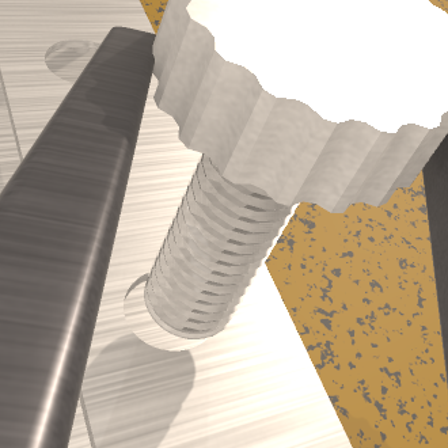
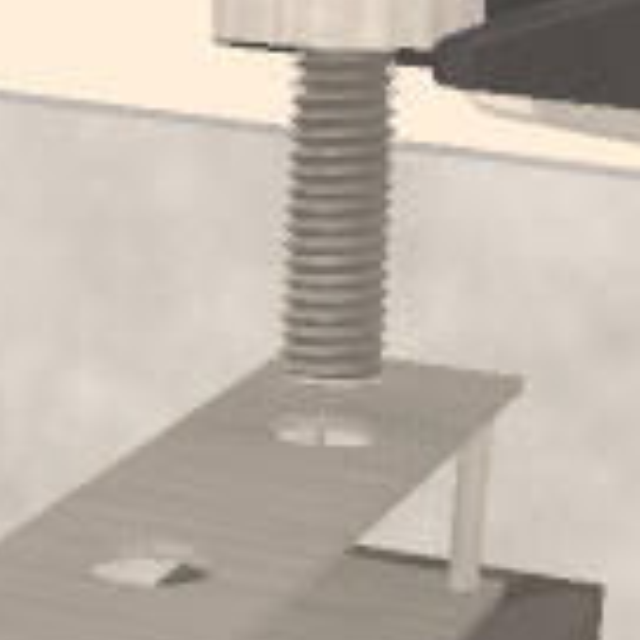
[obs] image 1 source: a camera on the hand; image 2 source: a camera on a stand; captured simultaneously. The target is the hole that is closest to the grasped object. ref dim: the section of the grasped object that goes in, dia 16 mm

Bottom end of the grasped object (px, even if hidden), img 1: (189, 298)
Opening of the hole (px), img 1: (172, 307)
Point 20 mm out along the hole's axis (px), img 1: (197, 232)
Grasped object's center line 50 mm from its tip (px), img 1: (297, 85)
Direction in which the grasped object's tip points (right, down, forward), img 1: [-0.38, 0.72, 0.58]
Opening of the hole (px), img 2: (324, 430)
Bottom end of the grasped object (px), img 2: (330, 379)
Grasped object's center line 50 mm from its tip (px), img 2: (346, 28)
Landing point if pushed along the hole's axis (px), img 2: (327, 424)
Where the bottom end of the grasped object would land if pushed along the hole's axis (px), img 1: (180, 322)

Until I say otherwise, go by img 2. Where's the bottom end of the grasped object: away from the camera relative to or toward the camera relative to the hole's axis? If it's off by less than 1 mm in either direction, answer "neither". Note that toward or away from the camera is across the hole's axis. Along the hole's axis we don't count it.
Away

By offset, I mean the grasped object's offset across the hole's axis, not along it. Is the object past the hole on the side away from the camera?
Yes

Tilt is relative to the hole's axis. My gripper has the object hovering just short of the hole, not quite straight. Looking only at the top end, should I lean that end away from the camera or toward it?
Toward the camera.

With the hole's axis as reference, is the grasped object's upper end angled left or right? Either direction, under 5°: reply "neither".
neither
